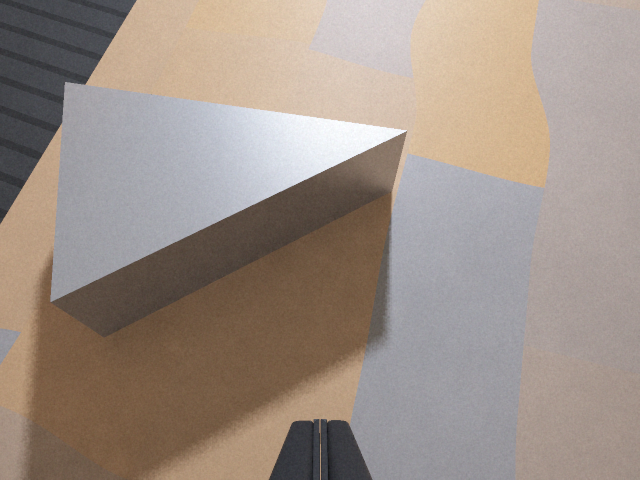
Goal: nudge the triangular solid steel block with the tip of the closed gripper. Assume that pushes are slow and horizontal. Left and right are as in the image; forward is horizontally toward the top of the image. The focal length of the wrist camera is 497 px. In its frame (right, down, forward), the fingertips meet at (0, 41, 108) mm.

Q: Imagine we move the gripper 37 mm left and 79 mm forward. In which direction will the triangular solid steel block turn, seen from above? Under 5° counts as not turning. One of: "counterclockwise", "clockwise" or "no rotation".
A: counterclockwise

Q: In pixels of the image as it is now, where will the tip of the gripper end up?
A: (192, 135)

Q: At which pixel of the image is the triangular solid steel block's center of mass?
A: (192, 193)

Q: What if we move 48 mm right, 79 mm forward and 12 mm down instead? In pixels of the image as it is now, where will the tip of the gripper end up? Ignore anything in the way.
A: (477, 157)

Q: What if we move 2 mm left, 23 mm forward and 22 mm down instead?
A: (314, 348)
